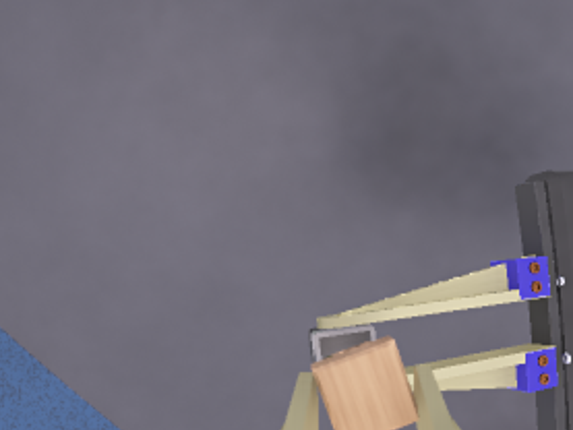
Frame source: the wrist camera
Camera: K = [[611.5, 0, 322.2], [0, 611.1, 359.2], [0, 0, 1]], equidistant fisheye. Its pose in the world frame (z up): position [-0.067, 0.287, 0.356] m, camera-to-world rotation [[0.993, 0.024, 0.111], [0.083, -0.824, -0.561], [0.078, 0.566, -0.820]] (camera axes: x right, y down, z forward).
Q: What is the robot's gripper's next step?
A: Swing the held piece's tail end 5 deg right, pivoting on its tip. Roll it 13 deg clockwise, as seen from its tail end. Shift the held piece 2.1 mm up in the image. Then slide it straight in.
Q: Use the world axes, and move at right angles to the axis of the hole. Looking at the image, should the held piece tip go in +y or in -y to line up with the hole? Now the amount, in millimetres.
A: 1.9 mm +y
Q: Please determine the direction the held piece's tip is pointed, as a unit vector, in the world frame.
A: [0.08, -0.46, -0.89]
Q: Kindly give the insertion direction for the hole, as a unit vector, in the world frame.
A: [0.00, -0.47, -0.88]
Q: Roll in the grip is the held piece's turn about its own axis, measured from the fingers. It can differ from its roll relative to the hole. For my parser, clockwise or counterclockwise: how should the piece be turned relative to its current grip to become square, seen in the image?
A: clockwise
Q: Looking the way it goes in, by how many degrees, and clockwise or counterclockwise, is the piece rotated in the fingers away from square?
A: It's rotated 17° counterclockwise away from square.
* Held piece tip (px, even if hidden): [355, 371]
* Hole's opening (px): [347, 359]
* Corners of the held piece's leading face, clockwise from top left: [325, 358], [368, 342], [384, 384], [341, 400]
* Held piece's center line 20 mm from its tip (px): [360, 381]
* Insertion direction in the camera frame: [-0.11, -0.11, 0.99]
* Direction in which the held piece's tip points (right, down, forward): [-0.03, -0.12, 0.99]
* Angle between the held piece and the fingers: 12 deg
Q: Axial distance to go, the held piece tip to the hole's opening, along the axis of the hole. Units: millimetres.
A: Unclear from nearly end-on: probably 0 to 19 mm. A look from the side would settle it.
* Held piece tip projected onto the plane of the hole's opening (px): [348, 365]
